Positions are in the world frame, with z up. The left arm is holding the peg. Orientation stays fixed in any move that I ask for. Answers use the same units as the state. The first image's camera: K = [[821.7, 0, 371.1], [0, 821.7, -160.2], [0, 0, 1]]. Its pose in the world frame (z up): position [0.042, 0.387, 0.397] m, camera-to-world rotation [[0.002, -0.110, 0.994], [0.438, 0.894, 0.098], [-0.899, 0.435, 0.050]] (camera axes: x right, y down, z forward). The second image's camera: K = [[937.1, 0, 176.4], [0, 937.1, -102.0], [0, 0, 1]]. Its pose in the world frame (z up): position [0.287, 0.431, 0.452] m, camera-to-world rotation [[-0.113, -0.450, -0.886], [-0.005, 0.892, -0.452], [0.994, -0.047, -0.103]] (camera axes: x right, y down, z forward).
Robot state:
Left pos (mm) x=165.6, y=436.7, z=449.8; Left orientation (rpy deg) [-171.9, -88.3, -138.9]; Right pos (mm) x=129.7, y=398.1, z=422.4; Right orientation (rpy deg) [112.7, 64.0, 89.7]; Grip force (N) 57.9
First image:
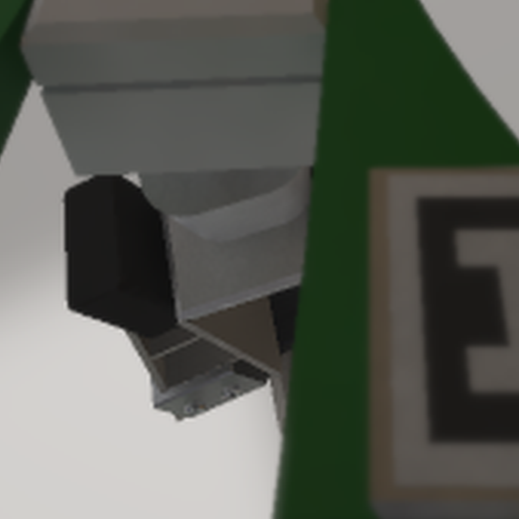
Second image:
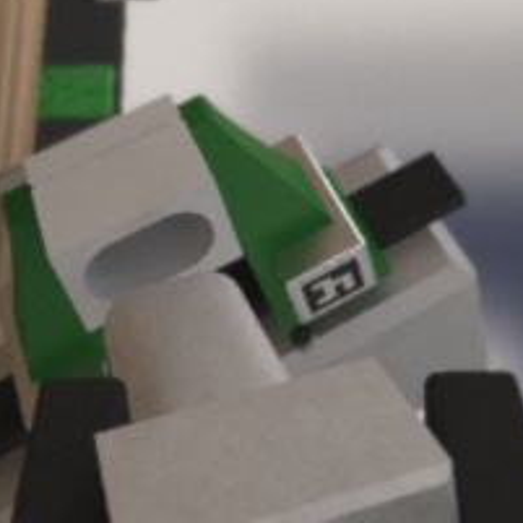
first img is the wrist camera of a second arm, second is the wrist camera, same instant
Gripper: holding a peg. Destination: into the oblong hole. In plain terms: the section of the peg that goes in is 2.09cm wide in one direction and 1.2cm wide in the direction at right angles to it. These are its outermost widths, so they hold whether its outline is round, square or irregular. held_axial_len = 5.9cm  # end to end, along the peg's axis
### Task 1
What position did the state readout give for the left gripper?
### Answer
x=165.6, y=436.7, z=449.8
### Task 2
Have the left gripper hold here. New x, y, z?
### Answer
x=165.6, y=436.7, z=449.8
